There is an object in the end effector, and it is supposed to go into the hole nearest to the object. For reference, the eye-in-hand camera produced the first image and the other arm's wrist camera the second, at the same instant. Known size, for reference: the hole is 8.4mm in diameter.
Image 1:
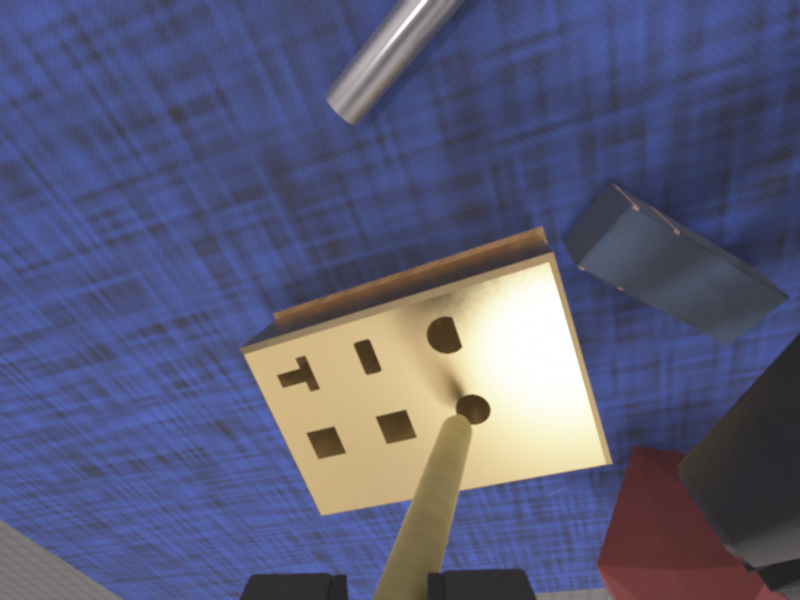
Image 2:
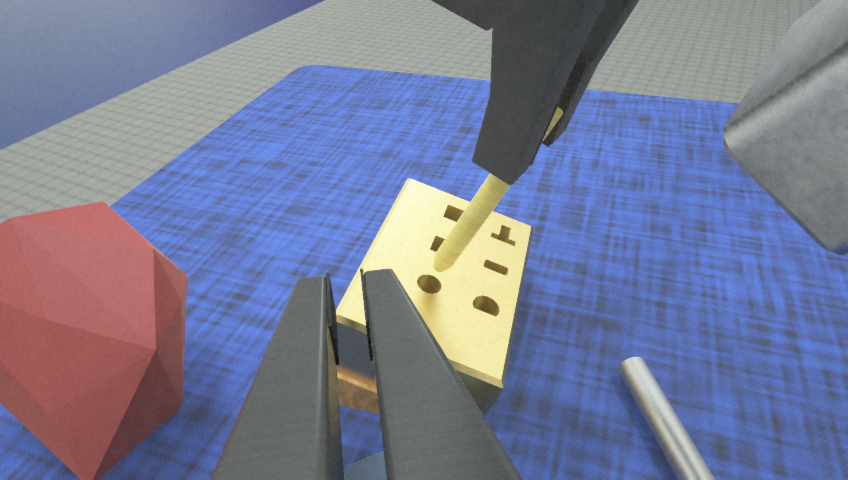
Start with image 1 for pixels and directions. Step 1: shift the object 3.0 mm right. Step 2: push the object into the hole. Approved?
Not yet. Tilt the object's back end 6 deg right and 8 deg farther from the camera, pivoting on its leading end. Then make that move, and slide it straight in.
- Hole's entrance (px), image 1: (473, 409)
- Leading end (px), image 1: (459, 422)
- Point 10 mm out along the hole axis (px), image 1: (472, 434)
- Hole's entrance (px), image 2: (429, 283)
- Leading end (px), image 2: (438, 267)
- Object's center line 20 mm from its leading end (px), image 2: (467, 225)
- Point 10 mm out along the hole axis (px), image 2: (437, 263)
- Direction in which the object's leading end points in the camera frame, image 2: [-0.43, 0.66, 0.61]
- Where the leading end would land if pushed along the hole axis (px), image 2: (433, 278)
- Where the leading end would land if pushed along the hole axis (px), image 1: (460, 409)
